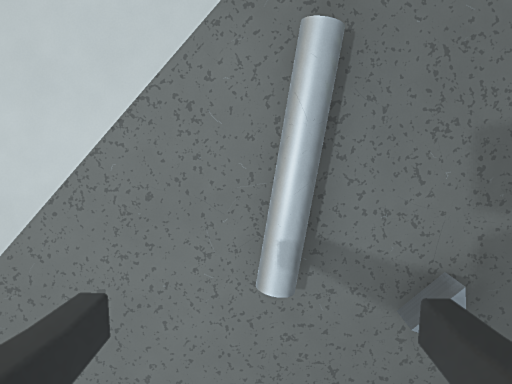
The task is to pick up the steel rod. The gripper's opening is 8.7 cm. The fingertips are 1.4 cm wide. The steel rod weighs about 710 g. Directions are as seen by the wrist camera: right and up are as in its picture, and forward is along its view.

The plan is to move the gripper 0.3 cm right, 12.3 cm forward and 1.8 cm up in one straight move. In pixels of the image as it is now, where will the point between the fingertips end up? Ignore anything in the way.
(263, 220)

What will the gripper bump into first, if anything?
Nothing
